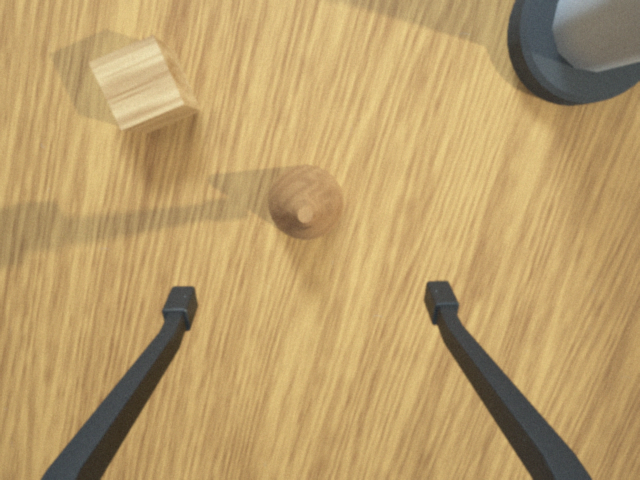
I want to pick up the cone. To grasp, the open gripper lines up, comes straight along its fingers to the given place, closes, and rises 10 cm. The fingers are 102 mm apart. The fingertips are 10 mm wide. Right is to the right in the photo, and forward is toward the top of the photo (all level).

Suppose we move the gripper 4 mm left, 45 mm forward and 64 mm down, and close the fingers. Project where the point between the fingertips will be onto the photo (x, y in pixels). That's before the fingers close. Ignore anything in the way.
(303, 182)

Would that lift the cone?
No

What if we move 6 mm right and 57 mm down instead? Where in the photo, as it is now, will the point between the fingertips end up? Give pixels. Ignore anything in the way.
(321, 262)

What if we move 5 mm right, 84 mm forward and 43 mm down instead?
(319, 107)

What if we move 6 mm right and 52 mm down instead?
(321, 264)

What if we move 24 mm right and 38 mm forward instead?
(366, 208)
